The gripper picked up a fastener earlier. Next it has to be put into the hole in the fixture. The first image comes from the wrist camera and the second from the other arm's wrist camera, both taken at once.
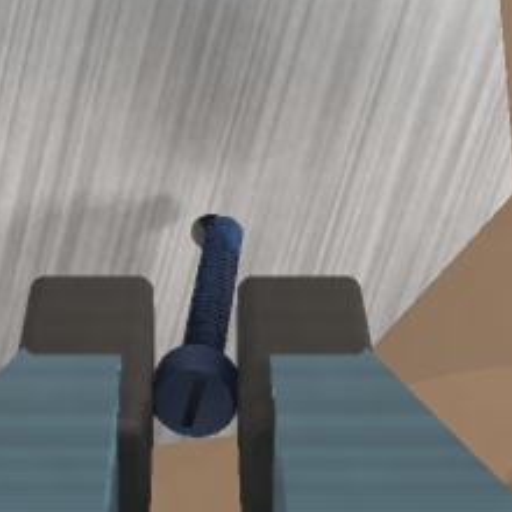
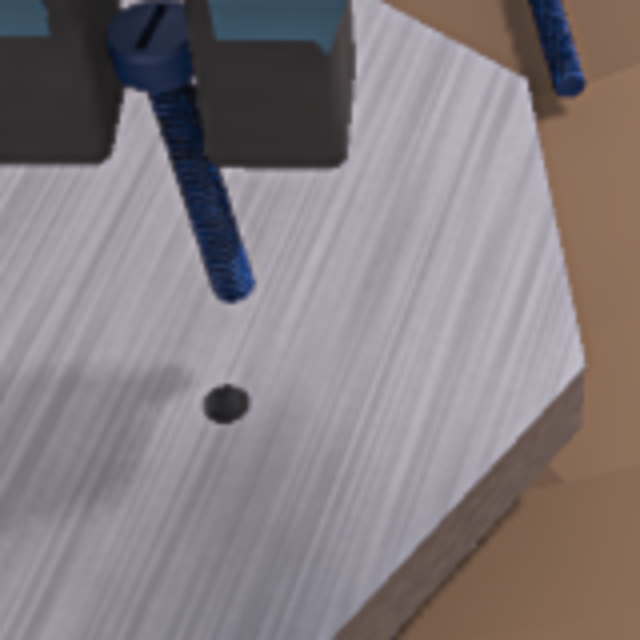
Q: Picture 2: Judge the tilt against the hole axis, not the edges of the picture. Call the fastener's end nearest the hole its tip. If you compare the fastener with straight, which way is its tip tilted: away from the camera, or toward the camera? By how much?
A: Toward the camera, 2.4 degrees

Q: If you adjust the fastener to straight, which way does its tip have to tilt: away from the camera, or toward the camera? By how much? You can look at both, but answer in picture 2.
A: Away from the camera, 2.4 degrees

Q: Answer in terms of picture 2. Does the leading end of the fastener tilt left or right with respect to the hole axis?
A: Right

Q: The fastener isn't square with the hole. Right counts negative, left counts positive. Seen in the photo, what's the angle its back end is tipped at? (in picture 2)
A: 5.5°

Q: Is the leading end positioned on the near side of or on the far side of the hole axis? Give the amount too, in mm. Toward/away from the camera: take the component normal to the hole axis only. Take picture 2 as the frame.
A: 3.9 mm to the far side

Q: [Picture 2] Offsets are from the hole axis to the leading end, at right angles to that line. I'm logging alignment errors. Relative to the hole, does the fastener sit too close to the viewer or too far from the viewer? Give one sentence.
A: It sits too far from the viewer.
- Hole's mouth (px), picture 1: [211, 232]
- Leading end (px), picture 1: [224, 231]
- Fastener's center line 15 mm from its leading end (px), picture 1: [205, 335]
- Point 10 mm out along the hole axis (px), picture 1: [212, 296]
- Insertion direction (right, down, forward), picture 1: [0.00, -0.39, 0.92]
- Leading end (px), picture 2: [234, 288]
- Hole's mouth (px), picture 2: [225, 404]
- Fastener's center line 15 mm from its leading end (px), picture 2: [183, 128]
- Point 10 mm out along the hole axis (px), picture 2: [208, 312]
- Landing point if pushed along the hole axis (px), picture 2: [245, 356]
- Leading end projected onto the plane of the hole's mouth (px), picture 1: [223, 186]

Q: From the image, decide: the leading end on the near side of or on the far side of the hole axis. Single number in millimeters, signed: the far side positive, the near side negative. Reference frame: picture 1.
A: -4.2

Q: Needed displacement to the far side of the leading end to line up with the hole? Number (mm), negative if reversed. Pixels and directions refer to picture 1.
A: 4.2
